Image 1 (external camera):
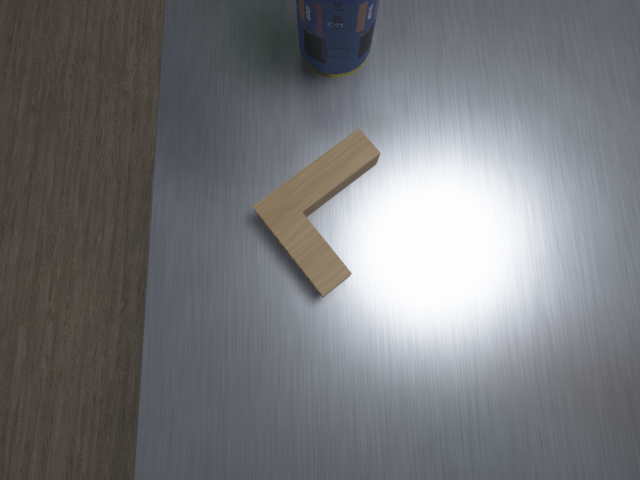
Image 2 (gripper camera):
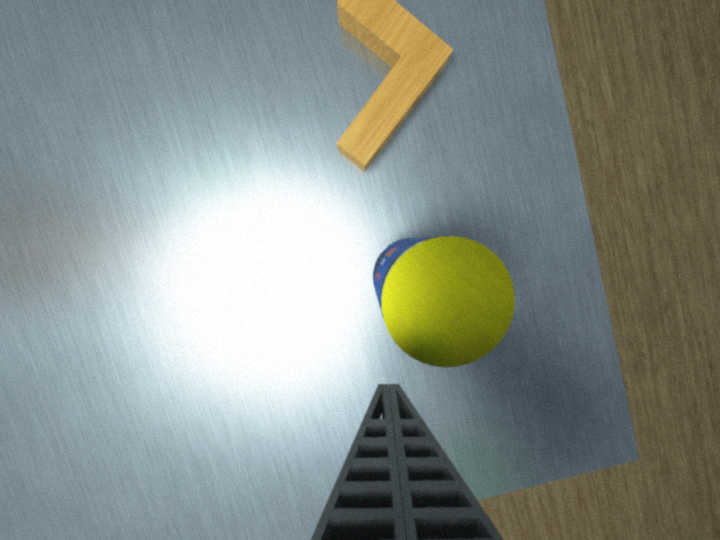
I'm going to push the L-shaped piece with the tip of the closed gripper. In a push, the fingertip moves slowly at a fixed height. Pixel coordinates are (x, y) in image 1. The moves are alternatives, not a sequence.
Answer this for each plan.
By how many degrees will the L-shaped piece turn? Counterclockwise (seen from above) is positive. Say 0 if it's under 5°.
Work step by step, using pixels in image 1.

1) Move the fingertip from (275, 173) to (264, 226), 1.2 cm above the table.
Center of mass: (315, 209)
Looking along the push, its line passes 3.8 cm right of the center of mass.
Pushing on the right turns it counterclockwise.
Answer: 17

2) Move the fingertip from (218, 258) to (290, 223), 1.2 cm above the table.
Center of mass: (315, 209)
Looking along the push, its line passes 0.1 cm right of the center of mass.
That leaves almost no lever to turn it.
Answer: 0

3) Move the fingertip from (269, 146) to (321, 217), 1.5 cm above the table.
Center of mass: (315, 209)
Looking along the push, its line passes 0.1 cm right of the center of mass.
That leaves almost no lever to turn it.
Answer: 0

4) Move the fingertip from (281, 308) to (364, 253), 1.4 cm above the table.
Center of mass: (315, 209)
Looking along the push, its line passes 5.2 cm right of the center of mass.
Pushing on the right turns it counterclockwise.
Answer: 41

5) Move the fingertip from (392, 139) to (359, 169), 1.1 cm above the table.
Center of mass: (315, 209)
The line of the push goes through the center of mass.
That leaves almost no lever to turn it.
Answer: 0
